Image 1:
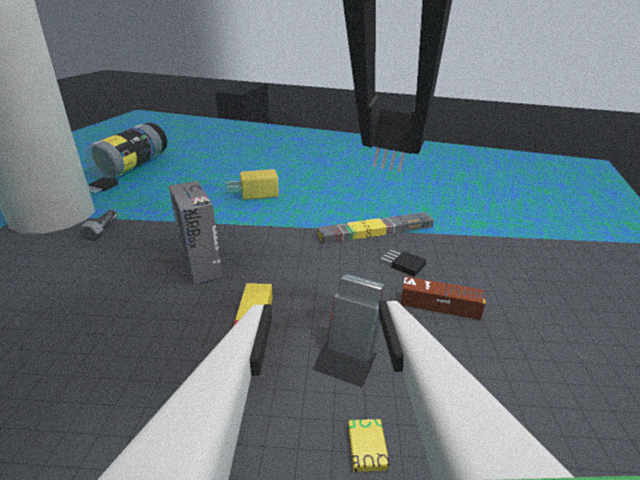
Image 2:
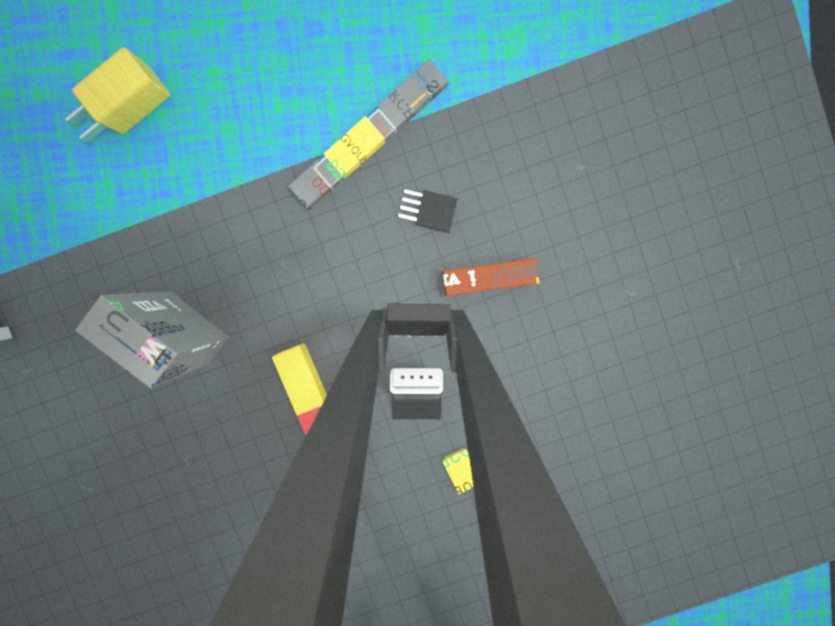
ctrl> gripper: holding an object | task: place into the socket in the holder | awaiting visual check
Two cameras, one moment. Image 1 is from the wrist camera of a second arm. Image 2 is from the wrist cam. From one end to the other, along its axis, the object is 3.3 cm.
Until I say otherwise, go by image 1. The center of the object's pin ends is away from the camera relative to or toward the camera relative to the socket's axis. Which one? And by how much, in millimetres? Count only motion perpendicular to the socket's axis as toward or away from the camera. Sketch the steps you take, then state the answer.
Tip at (386, 169), socket at (362, 280)
Gap along the axis ≈ 68.0 mm
Pushed straight in, it lands at (365, 278)
Its miss has a component of 3.3 px away from the camera
Scale that way ≈ 0.46 px/mm
Offset = 3.3 / 0.46 = 7.2 mm
Final answer: 7.2 mm away

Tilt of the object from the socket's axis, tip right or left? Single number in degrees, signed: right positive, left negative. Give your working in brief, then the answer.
Tip at (386, 169)
30 mm back along its center line: (398, 117)
If it were straight, that would be at (396, 116)
The difference has a component of 2.1 px right
At about 1.76 px/mm, that's 2.1 / 1.76 = 1.2 mm
Its tail end leans asin(1.2 / 30) = 2° that way, so its tip points left
Final answer: -2

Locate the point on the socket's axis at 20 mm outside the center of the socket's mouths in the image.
(368, 249)

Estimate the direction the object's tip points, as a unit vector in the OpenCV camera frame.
[-0.19, 0.96, 0.22]

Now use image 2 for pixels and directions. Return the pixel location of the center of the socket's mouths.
(416, 377)

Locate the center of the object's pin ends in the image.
(415, 335)

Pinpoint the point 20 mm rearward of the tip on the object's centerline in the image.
(417, 322)

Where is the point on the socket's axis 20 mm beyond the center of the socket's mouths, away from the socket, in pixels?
(416, 371)

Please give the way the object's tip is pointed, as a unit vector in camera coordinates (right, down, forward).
[-0.04, 0.28, 0.96]

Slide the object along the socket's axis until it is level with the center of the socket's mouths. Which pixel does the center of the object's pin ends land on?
(416, 364)
